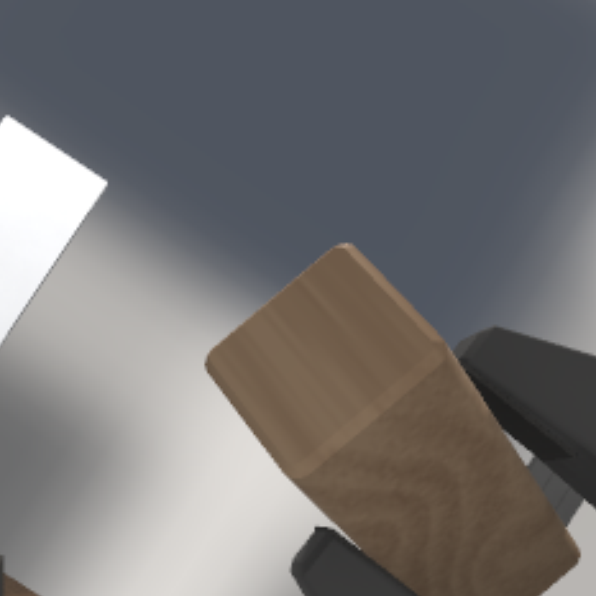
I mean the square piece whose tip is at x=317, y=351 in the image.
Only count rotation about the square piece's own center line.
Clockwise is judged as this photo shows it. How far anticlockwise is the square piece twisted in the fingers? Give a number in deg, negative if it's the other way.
-15
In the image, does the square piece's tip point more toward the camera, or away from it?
toward
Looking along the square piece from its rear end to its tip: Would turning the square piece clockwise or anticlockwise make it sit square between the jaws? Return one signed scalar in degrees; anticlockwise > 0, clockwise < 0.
-15
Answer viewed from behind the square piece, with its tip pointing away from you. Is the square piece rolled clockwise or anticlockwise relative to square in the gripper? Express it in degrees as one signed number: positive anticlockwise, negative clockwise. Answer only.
+15
